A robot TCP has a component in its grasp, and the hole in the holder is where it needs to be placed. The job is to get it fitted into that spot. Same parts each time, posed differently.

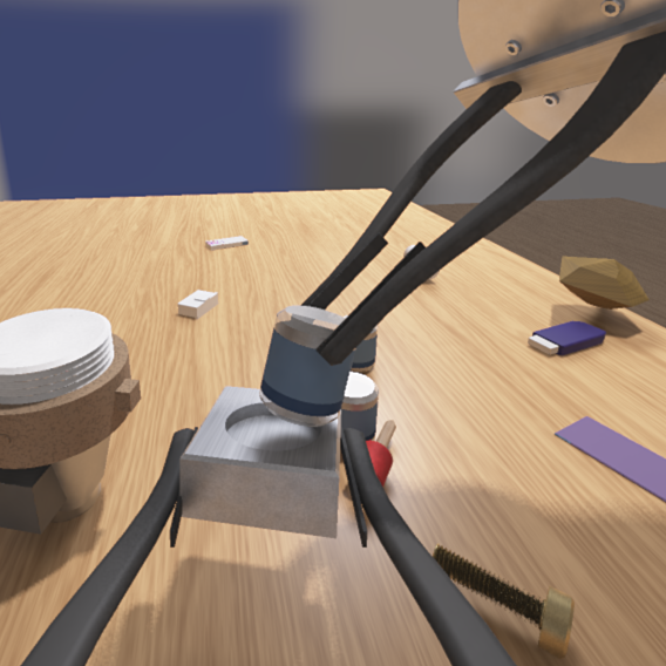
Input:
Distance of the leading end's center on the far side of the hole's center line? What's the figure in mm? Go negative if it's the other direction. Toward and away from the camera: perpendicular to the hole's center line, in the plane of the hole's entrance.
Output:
+1
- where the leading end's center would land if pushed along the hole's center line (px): (297, 422)
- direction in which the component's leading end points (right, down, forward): [-0.21, 0.97, 0.12]

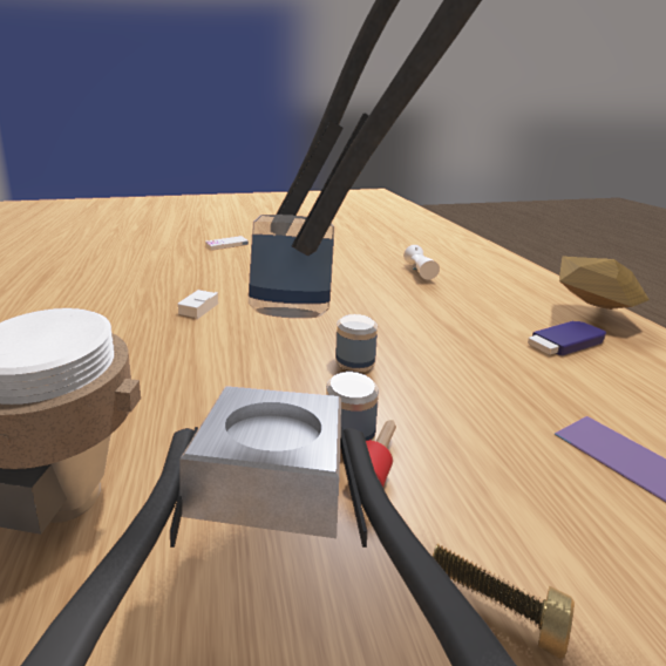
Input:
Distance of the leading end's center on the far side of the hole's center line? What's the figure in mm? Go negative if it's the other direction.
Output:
+5
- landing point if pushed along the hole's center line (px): (285, 414)
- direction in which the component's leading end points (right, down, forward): [-0.06, 1.00, 0.02]

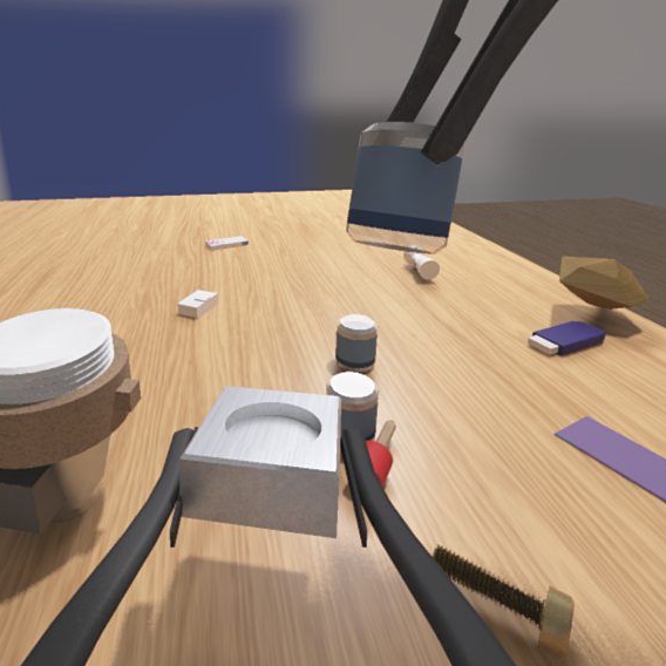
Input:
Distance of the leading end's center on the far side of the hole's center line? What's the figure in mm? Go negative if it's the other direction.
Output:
-11
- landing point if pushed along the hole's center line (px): (381, 456)
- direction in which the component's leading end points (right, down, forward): [-0.14, 0.99, 0.10]

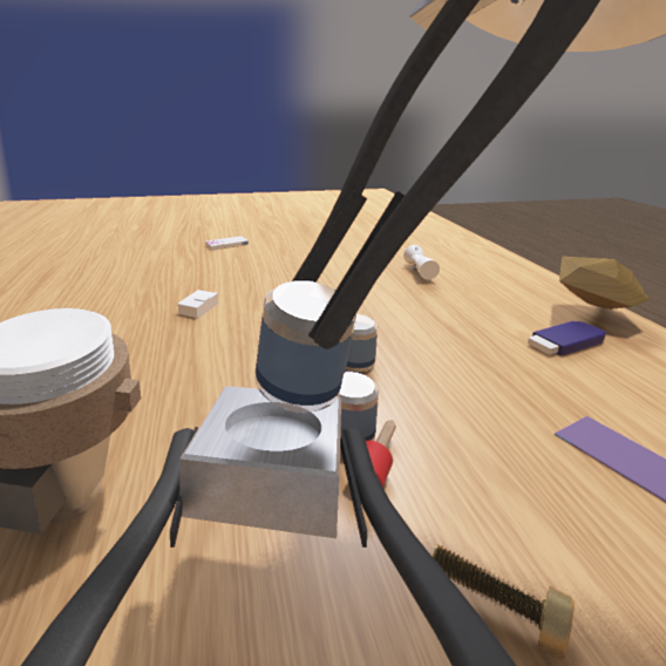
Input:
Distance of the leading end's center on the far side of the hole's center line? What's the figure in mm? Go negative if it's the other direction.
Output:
-3
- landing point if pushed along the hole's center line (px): (295, 431)
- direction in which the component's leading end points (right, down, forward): [-0.11, 0.91, 0.39]
